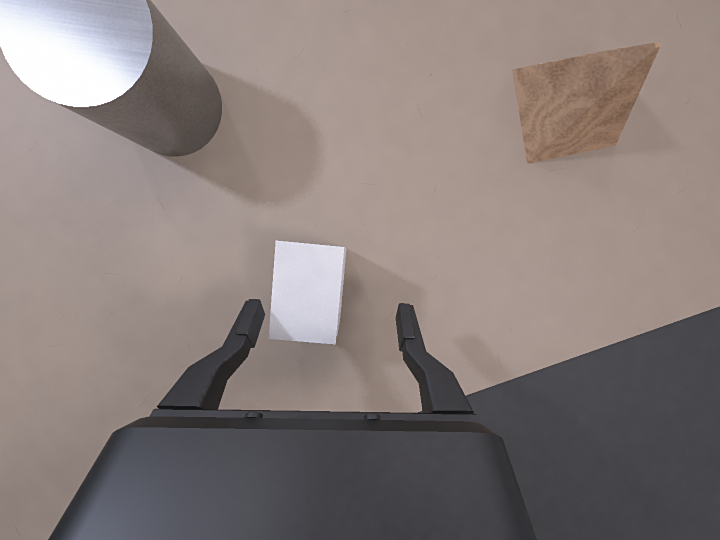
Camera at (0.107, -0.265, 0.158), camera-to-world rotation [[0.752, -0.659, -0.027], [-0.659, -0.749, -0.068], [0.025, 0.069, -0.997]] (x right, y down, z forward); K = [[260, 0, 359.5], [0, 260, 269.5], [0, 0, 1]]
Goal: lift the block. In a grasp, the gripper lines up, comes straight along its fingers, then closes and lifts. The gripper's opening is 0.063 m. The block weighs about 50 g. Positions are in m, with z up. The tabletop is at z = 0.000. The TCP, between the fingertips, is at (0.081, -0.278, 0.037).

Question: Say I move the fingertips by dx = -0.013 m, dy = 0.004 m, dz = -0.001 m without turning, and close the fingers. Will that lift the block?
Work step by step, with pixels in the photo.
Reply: Open fingertips: (237, 317) and (370, 321)
Their height above the table: 0.036 m
Way in: clear.
The fingers overlap it by 0.009 m from their tips.
Width at the pads: 0.031 m
Once gripped, the pads press on it head-on.
Weight: about 50 g
Center of mass: (312, 287)
The pads can hold that.
Answer: Yes.

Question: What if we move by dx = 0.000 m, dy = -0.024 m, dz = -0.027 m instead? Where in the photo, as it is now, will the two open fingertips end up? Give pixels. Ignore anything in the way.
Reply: (307, 327) and (415, 330)

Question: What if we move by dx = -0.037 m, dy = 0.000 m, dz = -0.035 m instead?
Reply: (238, 334) and (342, 337)

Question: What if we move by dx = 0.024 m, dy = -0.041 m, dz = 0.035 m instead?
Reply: (361, 370) and (542, 374)
